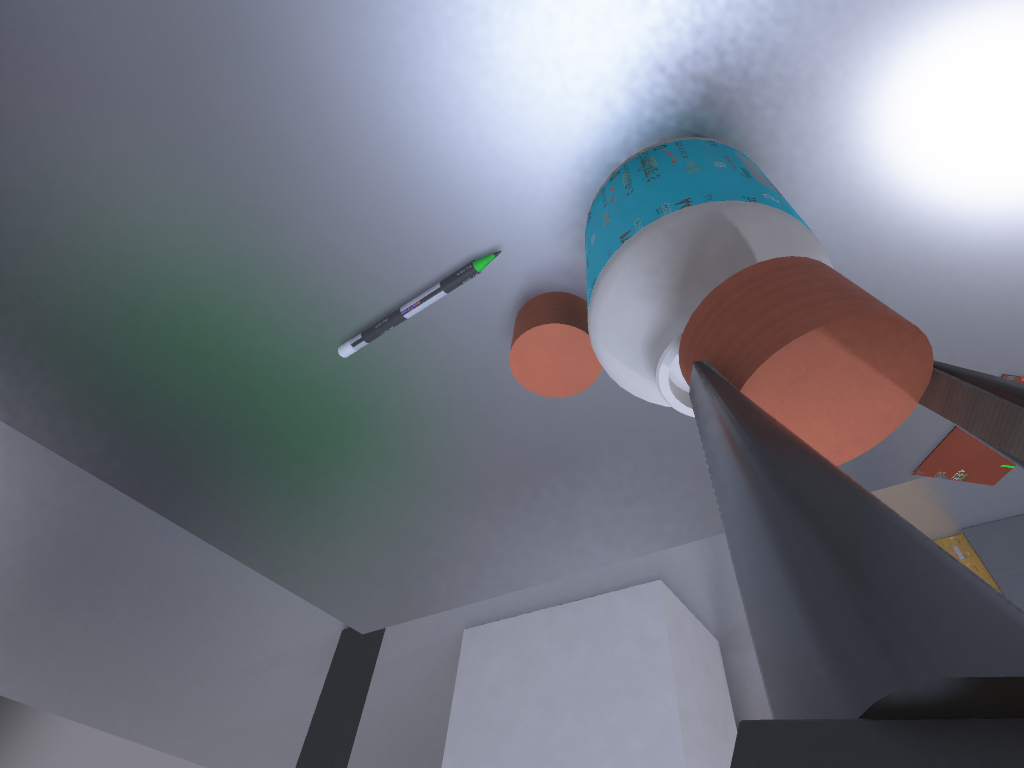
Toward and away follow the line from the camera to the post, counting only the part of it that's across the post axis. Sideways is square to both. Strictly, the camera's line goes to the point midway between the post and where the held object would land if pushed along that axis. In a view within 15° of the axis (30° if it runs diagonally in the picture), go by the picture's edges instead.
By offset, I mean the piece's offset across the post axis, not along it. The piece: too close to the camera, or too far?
Too close
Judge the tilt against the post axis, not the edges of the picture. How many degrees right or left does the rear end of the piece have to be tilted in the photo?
12° left.
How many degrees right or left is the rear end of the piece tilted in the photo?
12° right.
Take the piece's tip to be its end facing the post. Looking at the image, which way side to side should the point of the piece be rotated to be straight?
Right
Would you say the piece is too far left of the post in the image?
No
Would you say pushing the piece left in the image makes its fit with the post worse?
No
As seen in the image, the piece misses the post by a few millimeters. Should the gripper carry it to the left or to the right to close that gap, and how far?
To the left, 13.5 mm
